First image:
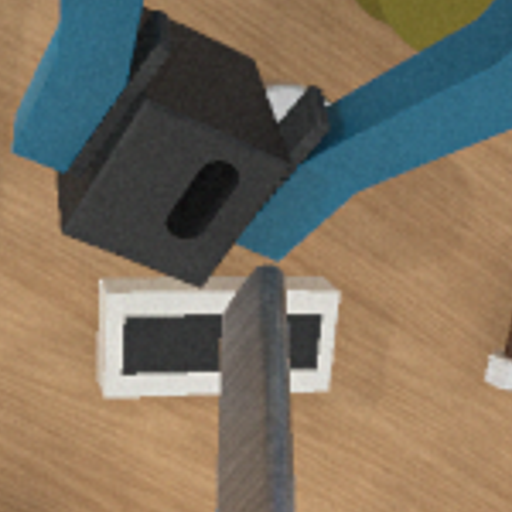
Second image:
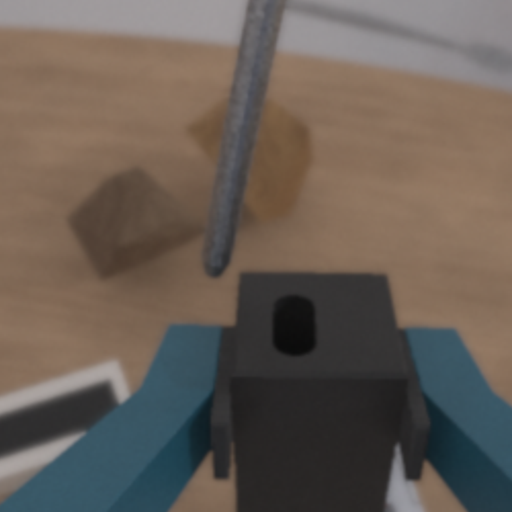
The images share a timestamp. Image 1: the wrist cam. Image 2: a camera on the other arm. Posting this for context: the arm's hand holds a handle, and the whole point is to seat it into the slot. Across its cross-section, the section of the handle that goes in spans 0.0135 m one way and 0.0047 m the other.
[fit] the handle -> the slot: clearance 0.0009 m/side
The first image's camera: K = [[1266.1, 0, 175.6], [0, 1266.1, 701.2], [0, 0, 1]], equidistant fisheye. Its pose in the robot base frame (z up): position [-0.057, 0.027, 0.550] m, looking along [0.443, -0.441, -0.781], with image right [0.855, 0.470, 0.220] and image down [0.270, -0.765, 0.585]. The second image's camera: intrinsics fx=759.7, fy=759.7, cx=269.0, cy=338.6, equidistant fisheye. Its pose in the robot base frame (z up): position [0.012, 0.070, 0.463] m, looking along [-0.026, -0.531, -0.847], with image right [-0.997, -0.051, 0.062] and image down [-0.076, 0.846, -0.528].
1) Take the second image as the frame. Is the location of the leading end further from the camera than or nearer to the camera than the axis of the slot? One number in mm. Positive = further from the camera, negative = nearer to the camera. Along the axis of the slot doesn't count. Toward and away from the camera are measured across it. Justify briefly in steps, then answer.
The second image: leading end at (215, 263), slot at (294, 324)
The first image: leading end at (252, 285), slot at (202, 200)
Let g be the gap along the axis, d the offset away from the second image's camera, and s the offset to the right in the second image
s ≈ -12.1 mm
In the second image it looks 9.0 mm out along the axis: 0.79 g + 0.61 d + 0.04 s = 9.0
In the first image it looks 4.6 mm across the axis (right is positive): -0.65 d - 0.76 s = 4.6
Solving: g = 6.5 mm, d = 7.1 mm
=> 7.1
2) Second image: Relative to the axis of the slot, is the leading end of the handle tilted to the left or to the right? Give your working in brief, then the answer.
Leading end at (215, 263)
30 mm back along its center line: (250, 82)
If it were straight, that would be at (208, 77)
The difference has a component of 41.7 px to the right
At about 7.45 px/mm, that's 41.7 / 7.45 = 5.6 mm
Its tail end leans asin(5.6 / 30) = 11° that way, so its leading end points to the left
=> left
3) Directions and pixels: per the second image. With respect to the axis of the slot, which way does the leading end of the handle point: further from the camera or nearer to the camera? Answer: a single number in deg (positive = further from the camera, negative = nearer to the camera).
1
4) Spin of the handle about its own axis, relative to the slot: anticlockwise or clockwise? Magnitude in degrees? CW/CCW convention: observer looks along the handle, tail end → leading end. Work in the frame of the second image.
clockwise, 2°
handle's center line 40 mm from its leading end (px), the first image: (254, 442)
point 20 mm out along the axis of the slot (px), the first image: (220, 277)
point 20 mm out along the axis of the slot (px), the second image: (298, 208)
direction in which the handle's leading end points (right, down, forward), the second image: [-0.19, 0.75, 0.63]
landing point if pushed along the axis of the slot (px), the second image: (216, 297)
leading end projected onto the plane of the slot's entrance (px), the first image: (246, 261)
